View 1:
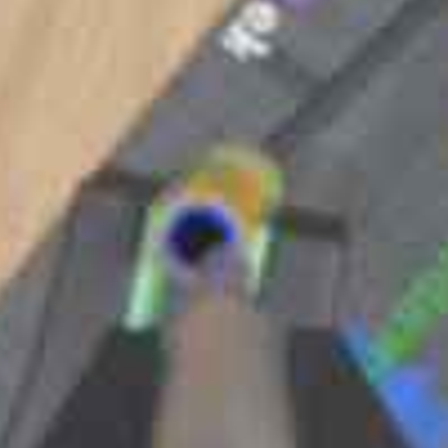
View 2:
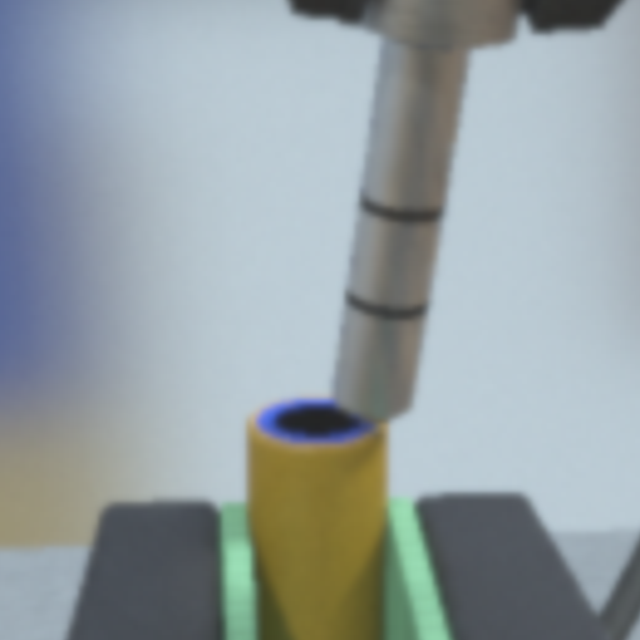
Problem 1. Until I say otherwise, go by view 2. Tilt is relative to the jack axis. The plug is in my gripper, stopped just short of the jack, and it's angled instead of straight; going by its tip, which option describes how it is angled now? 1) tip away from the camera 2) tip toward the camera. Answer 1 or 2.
1
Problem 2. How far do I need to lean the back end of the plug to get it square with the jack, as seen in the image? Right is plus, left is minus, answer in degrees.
-7°
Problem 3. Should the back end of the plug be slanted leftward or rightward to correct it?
It should be slanted leftward.
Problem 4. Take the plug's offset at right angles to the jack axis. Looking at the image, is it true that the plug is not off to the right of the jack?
No
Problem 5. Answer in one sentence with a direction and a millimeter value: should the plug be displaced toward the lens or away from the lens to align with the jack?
It should be displaced 2.1 mm away from the lens.
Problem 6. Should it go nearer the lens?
No
